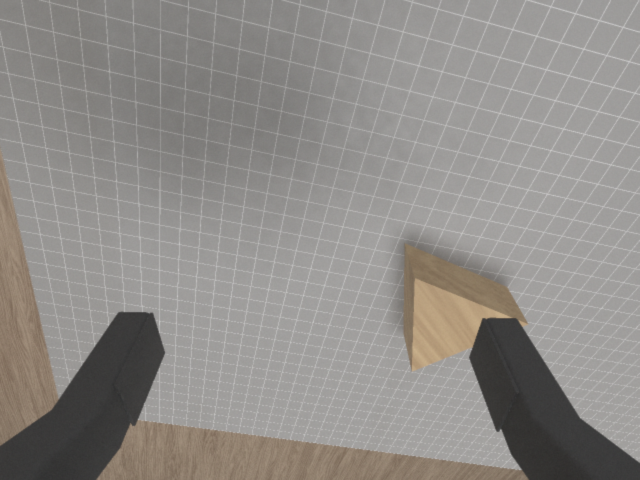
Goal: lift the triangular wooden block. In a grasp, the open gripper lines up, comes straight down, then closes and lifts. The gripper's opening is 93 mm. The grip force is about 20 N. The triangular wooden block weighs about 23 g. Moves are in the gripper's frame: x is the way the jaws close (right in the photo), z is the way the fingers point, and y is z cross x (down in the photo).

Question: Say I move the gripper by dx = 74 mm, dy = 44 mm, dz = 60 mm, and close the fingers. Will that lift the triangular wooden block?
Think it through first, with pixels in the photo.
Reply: Open fingertips: [375, 305] and [569, 308]
Their height above the table: 10 mm
Way in: clear.
The fingers overlap it by 15 mm from their tips.
Width at the pads: 51 mm
Once gripped, the pads press on it head-on.
Weight: about 23 g
Center of mass: [444, 307], 7 mm horizontally from the middle of where it's gripped
The pads can hold that.
Answer: Yes

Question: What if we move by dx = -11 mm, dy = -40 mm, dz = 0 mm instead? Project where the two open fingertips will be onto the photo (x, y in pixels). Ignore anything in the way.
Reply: [76, 217] and [466, 223]

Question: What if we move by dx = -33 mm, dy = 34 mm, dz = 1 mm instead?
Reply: [86, 398] and [356, 402]

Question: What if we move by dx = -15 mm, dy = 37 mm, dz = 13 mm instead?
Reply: [153, 374] and [401, 378]

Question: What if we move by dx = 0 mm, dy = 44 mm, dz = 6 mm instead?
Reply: [190, 405] and [442, 409]
